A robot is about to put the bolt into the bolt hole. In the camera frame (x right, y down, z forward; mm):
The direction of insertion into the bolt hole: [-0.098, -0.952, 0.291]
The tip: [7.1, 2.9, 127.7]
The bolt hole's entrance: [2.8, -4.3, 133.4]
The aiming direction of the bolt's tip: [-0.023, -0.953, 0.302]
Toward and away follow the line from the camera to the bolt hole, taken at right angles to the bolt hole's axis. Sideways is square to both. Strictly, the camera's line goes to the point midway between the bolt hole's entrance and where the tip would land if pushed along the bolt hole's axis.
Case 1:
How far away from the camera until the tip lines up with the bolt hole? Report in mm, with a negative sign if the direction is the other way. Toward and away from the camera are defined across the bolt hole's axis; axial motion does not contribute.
3.0

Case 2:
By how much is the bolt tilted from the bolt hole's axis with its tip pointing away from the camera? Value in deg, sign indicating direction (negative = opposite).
1

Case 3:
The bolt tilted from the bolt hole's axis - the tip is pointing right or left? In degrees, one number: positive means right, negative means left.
4

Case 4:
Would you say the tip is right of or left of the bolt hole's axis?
right
